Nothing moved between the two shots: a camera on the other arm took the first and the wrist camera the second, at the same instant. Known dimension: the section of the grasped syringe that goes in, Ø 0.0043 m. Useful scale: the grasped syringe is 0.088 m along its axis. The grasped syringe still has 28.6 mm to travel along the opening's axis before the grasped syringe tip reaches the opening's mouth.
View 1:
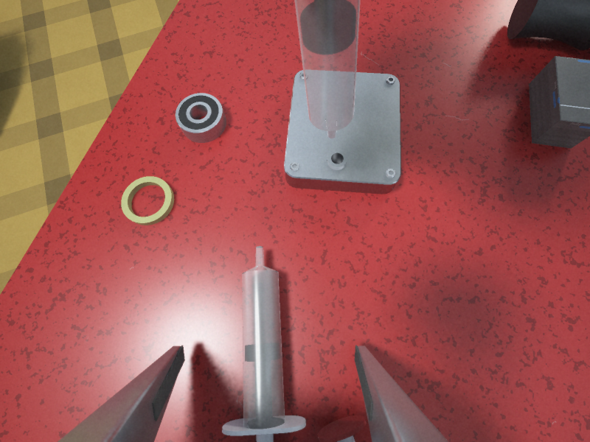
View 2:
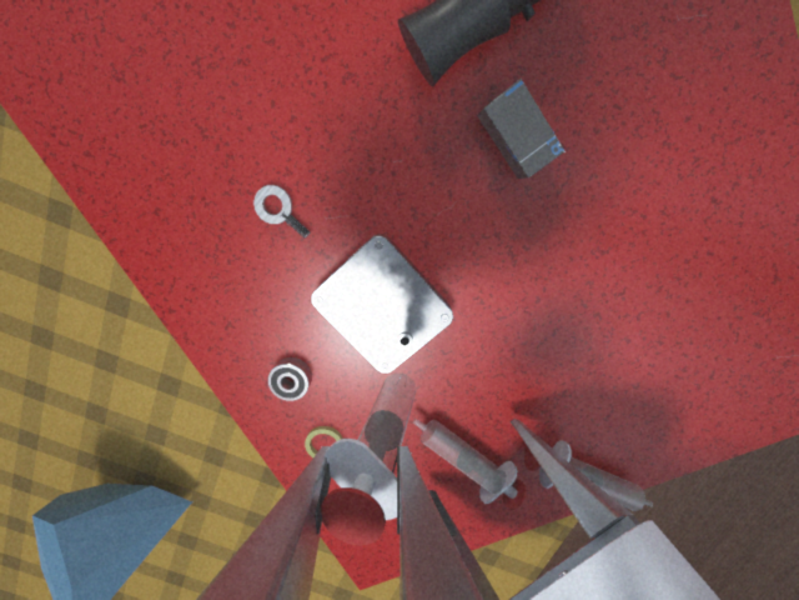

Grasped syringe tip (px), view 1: [332, 135]
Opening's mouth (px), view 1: [337, 158]
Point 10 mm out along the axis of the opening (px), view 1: [339, 147]
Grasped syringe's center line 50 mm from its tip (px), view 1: [327, 10]
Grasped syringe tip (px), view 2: [404, 376]
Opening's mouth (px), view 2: [404, 341]
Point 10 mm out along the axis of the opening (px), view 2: [404, 348]
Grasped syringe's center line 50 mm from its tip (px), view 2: [381, 437]
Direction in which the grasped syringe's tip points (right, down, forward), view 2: [0.20, -0.28, 0.94]
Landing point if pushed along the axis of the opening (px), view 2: [405, 353]
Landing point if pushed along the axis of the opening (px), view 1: [327, 168]

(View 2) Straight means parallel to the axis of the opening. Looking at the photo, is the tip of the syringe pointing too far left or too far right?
It's pointing too far right.

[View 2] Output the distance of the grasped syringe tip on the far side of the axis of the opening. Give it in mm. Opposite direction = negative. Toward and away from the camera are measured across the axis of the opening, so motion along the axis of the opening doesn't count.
+7.3

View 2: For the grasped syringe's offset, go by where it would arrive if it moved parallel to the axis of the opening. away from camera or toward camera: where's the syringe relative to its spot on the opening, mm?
away from camera, 7.3 mm

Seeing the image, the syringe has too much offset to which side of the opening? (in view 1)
The left
